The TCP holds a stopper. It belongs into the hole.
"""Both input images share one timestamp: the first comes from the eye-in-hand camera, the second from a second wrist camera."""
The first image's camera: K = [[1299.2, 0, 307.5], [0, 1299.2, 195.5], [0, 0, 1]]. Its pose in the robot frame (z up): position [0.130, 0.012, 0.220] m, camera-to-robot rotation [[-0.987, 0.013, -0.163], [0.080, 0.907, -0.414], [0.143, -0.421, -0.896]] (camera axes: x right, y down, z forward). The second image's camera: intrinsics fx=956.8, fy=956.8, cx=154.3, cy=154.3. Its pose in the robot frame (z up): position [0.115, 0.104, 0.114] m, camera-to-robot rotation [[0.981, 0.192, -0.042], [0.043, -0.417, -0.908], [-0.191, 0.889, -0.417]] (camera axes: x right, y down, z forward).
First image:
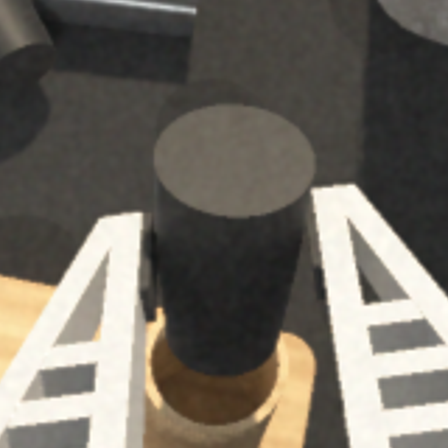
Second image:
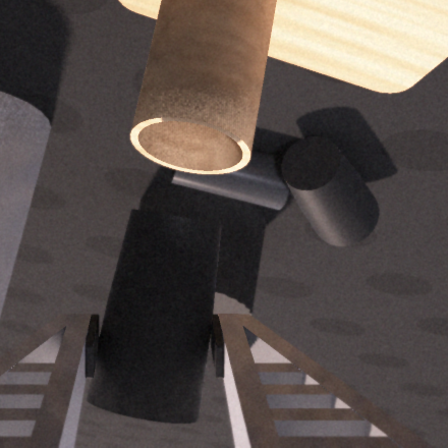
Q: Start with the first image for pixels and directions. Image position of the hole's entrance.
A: (215, 362)
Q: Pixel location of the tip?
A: (222, 330)
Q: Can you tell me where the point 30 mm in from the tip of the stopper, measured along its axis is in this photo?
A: (234, 168)
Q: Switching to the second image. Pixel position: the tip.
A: (176, 217)
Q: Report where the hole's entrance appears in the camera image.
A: (190, 147)
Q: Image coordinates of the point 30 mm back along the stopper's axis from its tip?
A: (143, 399)
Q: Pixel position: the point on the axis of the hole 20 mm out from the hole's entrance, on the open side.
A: (168, 256)
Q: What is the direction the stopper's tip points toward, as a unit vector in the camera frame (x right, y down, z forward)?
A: [0.18, -0.98, 0.09]
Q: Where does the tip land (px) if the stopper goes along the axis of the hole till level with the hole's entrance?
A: (190, 147)
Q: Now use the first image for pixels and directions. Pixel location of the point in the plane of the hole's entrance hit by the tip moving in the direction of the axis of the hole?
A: (214, 361)
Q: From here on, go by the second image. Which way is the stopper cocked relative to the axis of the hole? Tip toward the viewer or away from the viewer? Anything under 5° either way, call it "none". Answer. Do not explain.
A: Toward
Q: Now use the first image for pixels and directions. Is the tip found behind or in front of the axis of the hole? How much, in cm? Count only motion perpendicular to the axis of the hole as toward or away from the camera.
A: 0.0 cm
